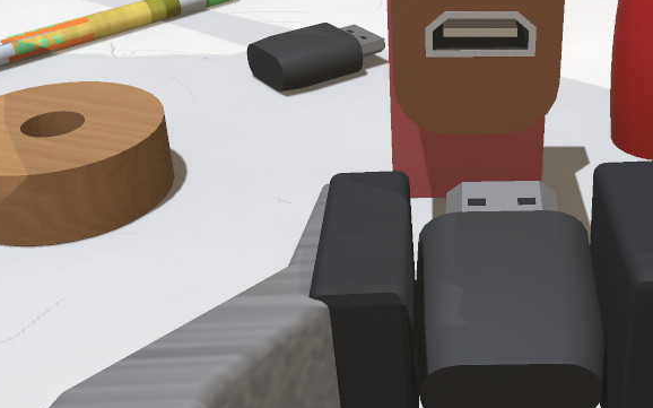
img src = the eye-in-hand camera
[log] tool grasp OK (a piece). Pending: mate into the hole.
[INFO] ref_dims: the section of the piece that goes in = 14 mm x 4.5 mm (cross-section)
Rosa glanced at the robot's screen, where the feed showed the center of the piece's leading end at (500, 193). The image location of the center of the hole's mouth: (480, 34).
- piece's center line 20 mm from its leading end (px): (506, 307)
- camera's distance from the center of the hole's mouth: 14.0 cm
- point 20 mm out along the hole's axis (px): (488, 87)
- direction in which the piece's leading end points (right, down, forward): [0.00, -0.61, 0.79]
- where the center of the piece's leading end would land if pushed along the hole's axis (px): (487, 100)
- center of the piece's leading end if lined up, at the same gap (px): (493, 116)
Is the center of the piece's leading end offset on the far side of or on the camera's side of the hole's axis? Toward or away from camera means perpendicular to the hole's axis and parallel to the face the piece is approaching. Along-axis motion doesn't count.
far side
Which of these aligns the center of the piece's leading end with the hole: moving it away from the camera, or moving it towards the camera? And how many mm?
11.1 mm towards
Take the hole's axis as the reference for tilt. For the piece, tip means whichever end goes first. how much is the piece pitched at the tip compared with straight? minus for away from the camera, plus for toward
+9°
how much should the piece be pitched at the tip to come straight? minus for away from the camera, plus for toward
-9°
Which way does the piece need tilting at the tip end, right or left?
Left
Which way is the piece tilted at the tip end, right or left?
Right
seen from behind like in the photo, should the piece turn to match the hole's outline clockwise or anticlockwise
clockwise
